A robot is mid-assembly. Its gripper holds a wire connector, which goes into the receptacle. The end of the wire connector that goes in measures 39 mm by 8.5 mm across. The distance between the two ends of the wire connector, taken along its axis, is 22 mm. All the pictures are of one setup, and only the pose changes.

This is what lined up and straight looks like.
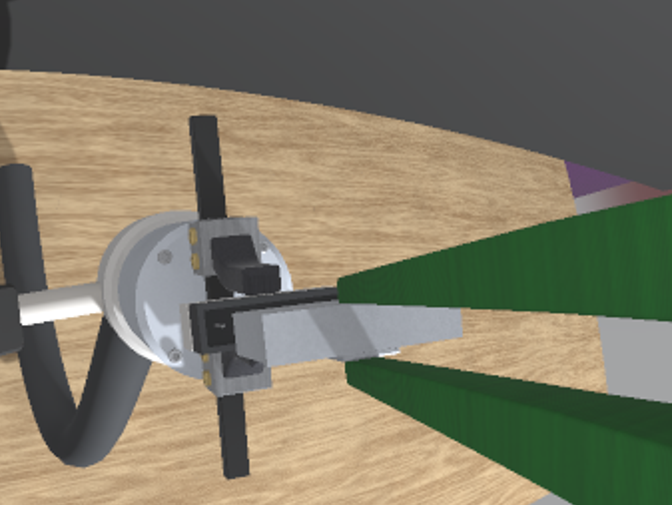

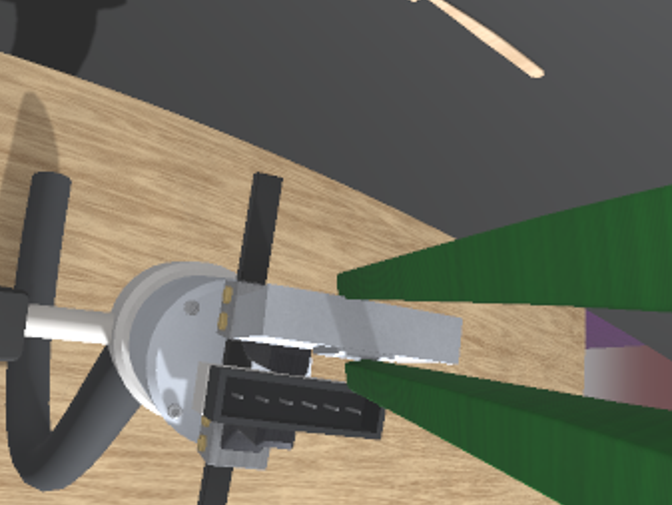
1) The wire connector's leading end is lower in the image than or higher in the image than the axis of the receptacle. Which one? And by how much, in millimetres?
16.9 mm higher
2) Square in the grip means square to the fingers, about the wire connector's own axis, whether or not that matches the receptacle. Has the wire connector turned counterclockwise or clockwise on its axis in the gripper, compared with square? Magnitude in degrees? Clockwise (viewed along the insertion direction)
15.2° clockwise
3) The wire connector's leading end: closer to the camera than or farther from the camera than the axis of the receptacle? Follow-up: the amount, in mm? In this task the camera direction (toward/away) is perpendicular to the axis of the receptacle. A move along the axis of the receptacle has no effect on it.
4.7 mm closer
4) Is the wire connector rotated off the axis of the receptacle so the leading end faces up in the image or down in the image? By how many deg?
3.5° down
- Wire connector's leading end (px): (322, 330)
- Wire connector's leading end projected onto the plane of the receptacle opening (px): (301, 329)

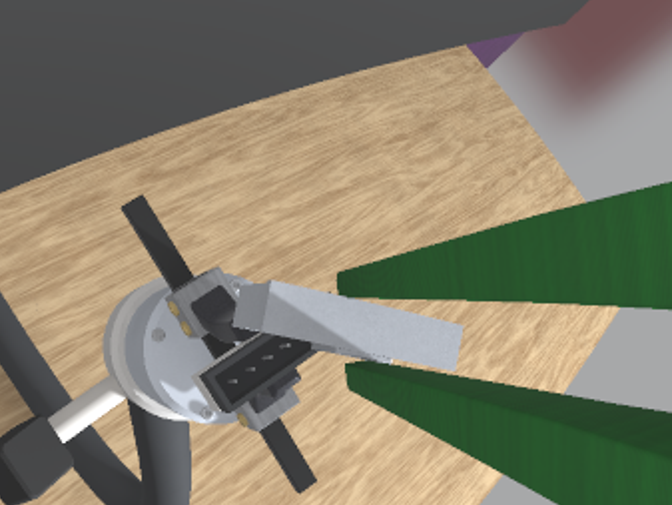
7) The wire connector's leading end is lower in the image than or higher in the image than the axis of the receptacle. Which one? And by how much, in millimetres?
4.3 mm higher
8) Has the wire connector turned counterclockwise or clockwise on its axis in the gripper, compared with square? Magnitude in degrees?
18.0° clockwise
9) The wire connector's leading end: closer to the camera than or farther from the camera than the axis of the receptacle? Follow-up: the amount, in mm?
3.6 mm closer
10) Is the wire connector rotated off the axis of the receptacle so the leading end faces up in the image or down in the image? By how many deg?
7.5° up
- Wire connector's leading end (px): (322, 323)
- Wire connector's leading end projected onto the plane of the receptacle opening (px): (266, 337)

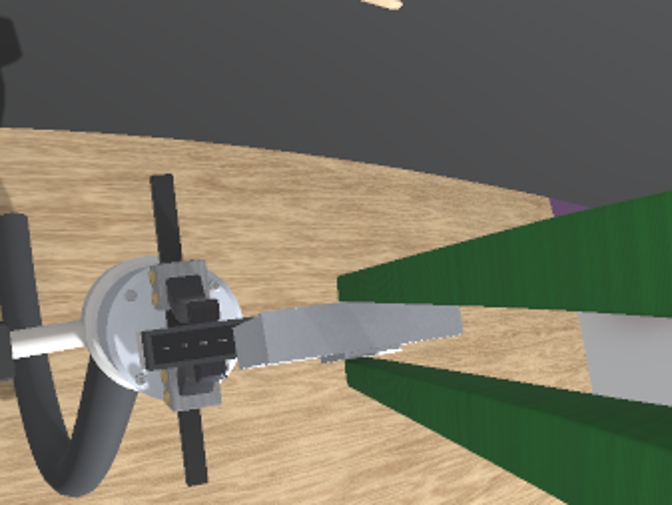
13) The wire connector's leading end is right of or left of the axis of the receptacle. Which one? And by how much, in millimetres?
6.9 mm right
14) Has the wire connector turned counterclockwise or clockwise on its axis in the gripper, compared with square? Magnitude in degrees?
0.1° clockwise
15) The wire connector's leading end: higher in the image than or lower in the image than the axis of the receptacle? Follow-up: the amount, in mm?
0.6 mm higher
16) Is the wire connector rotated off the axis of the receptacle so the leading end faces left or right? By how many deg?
0.3° right
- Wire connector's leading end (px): (323, 336)
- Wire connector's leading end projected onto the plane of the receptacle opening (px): (238, 339)
